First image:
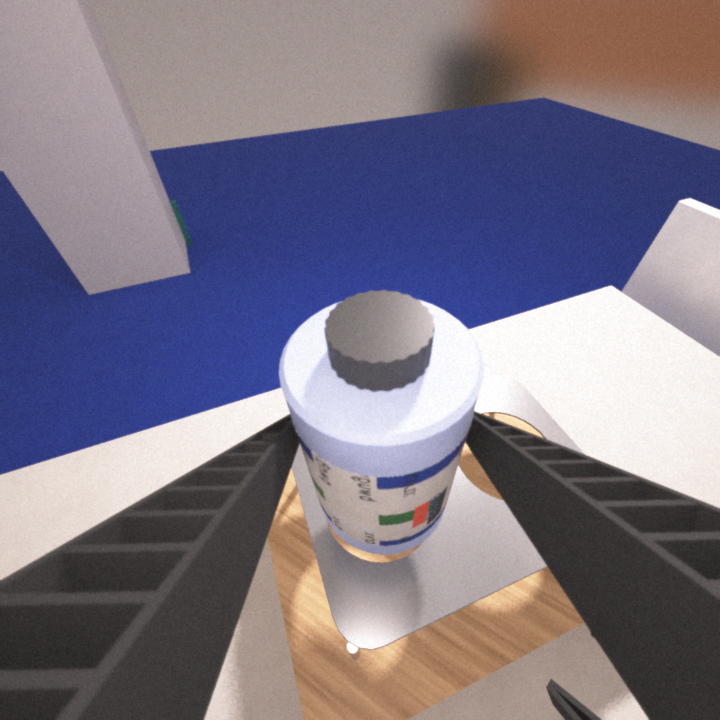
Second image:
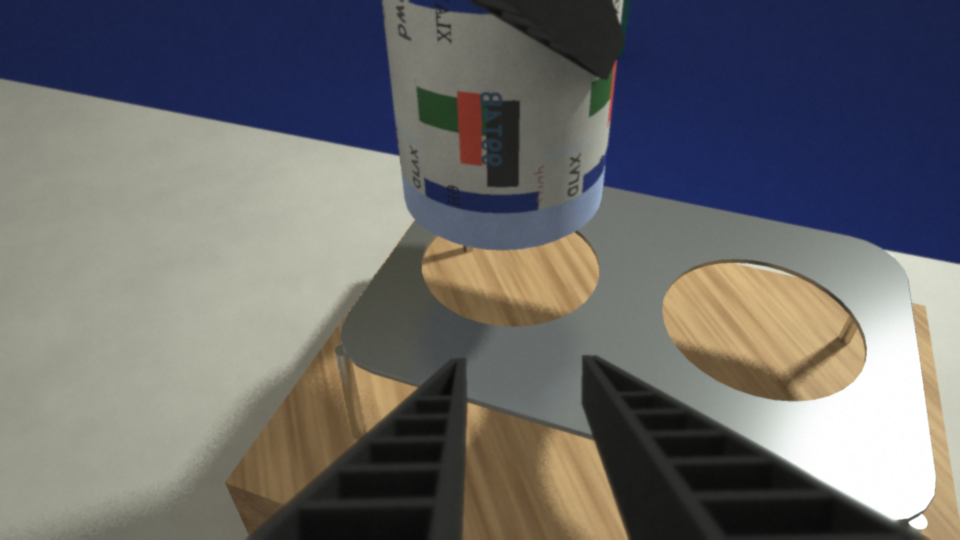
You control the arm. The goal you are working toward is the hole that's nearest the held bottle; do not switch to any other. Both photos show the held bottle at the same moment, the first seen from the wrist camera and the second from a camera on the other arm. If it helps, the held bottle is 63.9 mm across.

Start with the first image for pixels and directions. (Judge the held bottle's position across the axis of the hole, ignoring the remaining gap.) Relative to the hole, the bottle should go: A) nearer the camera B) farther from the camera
B
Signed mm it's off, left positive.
-1.2 mm
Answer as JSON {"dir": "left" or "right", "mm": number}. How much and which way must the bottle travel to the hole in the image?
{"dir": "left", "mm": 1.2}
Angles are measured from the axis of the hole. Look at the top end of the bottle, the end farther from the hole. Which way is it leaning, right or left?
Left
